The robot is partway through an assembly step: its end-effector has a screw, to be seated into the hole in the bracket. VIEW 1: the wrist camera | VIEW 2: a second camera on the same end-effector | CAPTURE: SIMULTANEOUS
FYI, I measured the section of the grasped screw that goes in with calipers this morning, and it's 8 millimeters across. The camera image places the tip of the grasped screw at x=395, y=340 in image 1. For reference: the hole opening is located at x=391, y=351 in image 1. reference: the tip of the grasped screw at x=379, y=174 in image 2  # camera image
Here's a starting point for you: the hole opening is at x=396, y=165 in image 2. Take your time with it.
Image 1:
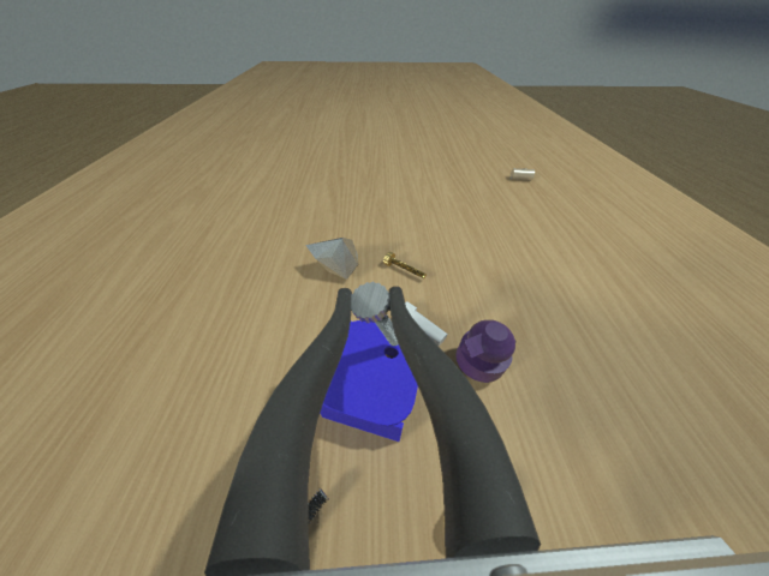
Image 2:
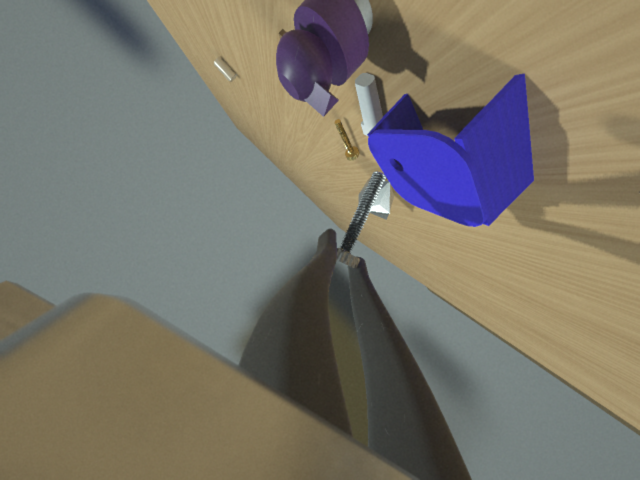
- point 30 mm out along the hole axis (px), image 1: x=393, y=324
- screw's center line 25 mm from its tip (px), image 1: x=384, y=323
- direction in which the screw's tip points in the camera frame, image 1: [0.27, 0.52, 0.81]
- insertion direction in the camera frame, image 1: [-0.01, 0.67, 0.74]
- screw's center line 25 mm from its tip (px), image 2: x=360, y=215
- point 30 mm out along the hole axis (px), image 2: x=358, y=205
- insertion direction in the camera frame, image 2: [0.69, -0.73, -0.05]
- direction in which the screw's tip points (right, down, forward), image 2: [0.42, -0.91, 0.02]
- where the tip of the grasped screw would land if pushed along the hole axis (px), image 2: x=391, y=162
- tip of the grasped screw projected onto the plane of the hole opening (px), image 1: x=394, y=347
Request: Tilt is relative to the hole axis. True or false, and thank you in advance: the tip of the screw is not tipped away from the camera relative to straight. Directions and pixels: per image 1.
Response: False
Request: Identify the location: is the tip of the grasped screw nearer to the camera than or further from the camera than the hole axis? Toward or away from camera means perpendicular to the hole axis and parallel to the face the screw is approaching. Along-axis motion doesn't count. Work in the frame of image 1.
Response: further
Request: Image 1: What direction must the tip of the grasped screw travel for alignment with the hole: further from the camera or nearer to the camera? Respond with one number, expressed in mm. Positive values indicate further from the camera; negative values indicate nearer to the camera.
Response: -3.0
